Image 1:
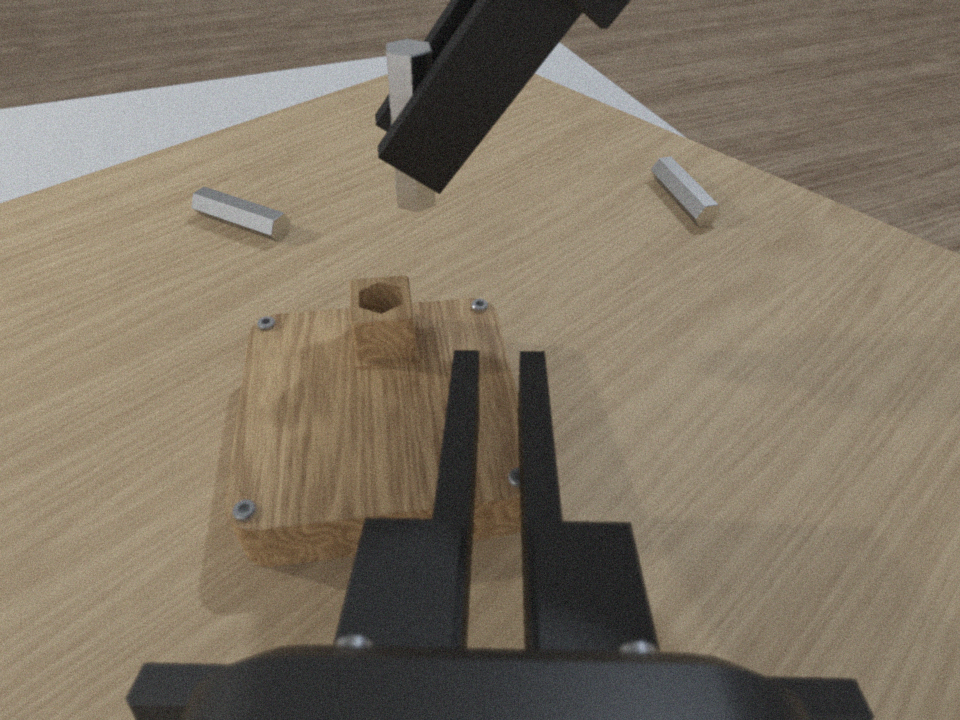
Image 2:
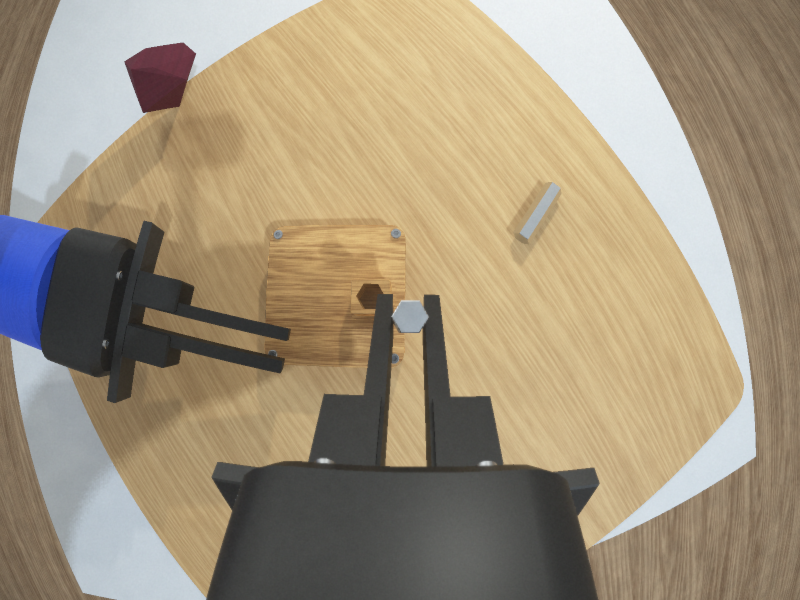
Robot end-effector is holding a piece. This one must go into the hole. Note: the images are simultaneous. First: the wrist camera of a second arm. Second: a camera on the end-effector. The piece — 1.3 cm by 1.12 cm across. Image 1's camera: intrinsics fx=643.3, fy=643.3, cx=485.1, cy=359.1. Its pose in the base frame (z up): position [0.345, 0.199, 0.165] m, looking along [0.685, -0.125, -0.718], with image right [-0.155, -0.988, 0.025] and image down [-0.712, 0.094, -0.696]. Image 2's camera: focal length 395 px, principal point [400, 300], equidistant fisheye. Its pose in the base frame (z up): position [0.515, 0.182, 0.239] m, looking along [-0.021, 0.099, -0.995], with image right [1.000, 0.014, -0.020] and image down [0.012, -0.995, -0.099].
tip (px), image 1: [415, 202]
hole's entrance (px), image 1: [380, 297]
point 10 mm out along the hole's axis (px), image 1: [377, 271]
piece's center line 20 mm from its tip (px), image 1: [412, 138]
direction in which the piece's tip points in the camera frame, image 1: [-0.03, 0.72, 0.69]
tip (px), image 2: [406, 320]
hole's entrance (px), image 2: [370, 296]
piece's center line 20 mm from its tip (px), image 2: [407, 319]
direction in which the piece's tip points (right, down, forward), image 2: [-0.02, 0.08, 1.00]
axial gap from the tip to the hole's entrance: 20.5 mm
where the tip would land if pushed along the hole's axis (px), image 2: [406, 322]
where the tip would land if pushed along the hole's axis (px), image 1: [419, 257]
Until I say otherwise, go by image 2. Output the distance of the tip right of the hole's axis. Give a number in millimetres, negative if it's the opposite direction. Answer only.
18.3
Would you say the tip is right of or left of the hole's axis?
right
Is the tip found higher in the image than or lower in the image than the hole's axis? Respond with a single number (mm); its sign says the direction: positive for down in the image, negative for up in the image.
13.5
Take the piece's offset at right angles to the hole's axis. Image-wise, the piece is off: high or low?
Low
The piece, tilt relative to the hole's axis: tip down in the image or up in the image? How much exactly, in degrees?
1 deg up
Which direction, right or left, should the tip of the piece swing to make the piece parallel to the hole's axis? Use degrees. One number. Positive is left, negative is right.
-2
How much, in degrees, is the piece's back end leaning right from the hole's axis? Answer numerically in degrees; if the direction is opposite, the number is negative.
2
